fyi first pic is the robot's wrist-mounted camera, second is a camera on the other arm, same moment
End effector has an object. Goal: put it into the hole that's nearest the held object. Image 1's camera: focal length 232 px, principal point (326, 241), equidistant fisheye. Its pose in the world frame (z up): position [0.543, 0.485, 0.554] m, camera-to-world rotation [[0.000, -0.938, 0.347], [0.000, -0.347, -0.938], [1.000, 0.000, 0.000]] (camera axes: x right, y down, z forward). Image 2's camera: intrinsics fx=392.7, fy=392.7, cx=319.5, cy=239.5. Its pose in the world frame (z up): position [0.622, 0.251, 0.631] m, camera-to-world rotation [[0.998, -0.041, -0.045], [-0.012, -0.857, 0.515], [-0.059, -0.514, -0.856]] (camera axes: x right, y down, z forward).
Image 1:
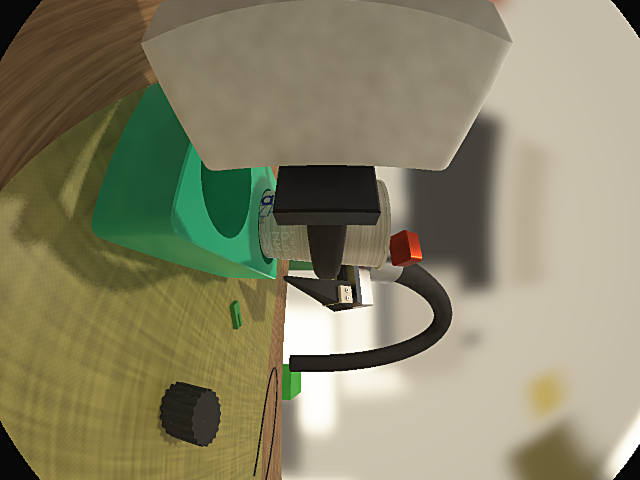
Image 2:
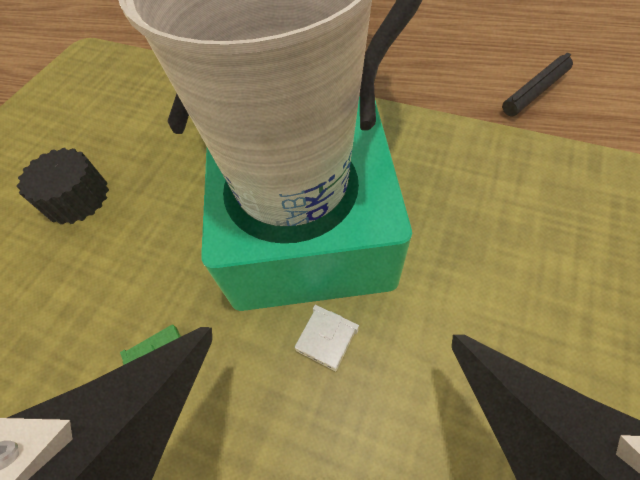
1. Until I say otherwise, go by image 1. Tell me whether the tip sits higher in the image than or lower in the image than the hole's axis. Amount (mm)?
higher, 1 mm

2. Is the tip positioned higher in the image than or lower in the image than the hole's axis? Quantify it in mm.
higher, 1 mm

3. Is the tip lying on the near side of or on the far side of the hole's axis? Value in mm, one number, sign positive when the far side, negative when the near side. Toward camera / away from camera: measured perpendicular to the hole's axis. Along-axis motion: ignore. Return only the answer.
-3

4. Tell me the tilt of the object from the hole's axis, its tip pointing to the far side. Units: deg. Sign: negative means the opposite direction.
0
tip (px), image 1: (268, 224)
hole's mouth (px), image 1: (269, 226)
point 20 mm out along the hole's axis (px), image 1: (298, 226)
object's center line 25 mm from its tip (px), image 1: (305, 224)
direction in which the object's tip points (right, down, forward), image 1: [-1.00, 0.00, 0.00]
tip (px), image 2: (290, 177)
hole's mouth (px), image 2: (290, 184)
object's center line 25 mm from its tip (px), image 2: (281, 128)
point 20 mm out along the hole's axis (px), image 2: (283, 146)
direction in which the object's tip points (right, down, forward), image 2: [0.06, 0.51, 0.86]
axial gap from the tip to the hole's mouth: 0 mm
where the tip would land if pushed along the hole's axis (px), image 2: (290, 178)
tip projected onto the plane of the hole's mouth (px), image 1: (267, 224)
